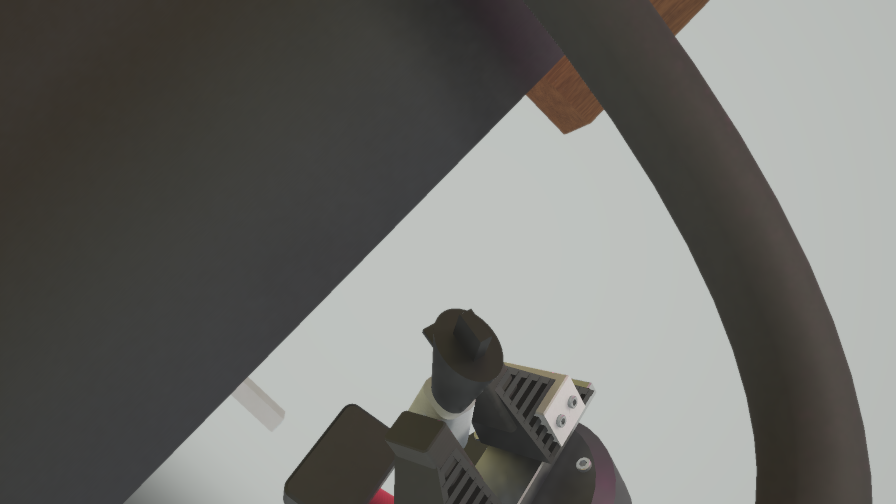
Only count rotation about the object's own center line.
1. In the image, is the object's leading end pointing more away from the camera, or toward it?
toward
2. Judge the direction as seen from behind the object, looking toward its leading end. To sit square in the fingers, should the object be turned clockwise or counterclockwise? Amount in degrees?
23 deg clockwise
